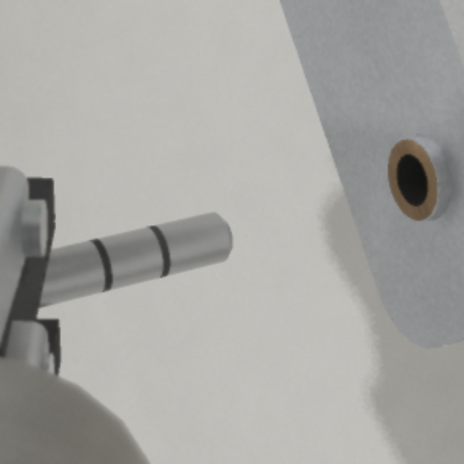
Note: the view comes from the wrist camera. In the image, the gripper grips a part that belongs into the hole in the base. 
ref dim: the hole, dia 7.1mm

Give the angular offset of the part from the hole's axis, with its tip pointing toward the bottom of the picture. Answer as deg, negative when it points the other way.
0
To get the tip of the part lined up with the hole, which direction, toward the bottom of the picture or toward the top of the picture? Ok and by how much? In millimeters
Up, 1 mm
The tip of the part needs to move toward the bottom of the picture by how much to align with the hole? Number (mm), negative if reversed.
-1
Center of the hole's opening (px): (412,180)
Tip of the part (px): (224,235)
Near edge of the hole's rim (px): (427,176)
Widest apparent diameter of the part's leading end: 36 px
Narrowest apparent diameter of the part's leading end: 15 px
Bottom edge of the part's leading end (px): (228,252)
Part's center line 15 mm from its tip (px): (113,262)
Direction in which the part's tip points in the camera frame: [0.89, -0.22, 0.41]
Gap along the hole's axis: 29 mm
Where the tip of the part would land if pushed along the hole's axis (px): (416,189)
